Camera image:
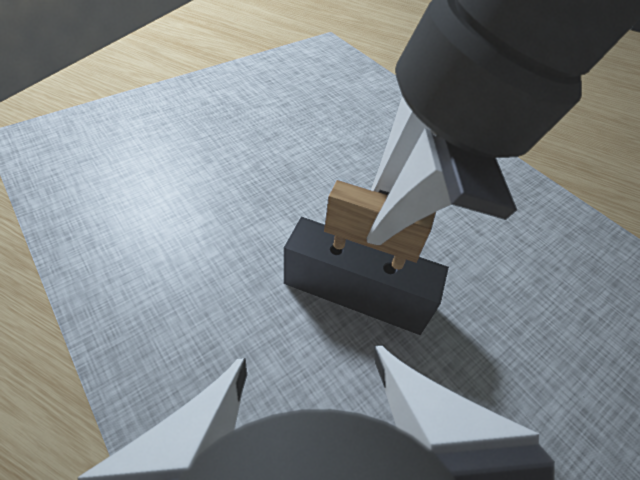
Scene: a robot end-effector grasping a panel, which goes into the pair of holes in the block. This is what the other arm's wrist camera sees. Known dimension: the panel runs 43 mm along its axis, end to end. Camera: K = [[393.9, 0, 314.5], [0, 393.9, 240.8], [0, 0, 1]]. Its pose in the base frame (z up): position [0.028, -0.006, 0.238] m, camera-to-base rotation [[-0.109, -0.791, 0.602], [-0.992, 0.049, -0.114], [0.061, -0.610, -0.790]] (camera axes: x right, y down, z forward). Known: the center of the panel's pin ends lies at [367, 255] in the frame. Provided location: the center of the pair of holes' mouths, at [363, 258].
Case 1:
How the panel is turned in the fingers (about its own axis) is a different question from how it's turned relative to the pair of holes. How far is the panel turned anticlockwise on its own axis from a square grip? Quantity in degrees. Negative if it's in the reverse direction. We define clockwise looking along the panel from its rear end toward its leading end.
-21
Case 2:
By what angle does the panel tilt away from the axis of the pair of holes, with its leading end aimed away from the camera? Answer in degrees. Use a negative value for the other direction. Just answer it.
0
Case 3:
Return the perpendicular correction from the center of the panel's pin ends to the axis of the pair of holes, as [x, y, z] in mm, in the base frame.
[9.1, -1.7, 0.0]
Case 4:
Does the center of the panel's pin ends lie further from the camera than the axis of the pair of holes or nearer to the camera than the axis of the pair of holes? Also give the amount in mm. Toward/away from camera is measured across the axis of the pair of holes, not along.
9 mm nearer
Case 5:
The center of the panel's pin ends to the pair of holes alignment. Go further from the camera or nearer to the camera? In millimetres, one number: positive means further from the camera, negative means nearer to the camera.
9
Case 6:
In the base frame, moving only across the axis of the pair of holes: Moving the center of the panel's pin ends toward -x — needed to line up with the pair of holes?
No
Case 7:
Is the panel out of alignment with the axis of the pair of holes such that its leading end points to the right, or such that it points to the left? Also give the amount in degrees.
0 degrees
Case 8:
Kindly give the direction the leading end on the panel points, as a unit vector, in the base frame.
[0.00, 0.00, -1.00]
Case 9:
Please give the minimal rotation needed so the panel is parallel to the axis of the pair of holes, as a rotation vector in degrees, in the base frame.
[0, 0, 0]
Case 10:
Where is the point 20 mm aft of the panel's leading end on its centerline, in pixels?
[374, 232]
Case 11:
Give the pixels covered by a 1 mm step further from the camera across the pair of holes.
1.3
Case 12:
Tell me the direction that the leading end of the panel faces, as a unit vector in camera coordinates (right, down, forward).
[-0.06, 0.61, 0.79]
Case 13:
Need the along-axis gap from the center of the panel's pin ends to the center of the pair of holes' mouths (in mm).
17
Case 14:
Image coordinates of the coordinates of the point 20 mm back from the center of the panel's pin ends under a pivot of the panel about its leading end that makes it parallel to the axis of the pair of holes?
[374, 232]
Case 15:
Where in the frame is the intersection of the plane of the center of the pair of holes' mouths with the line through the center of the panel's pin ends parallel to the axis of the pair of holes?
[363, 271]
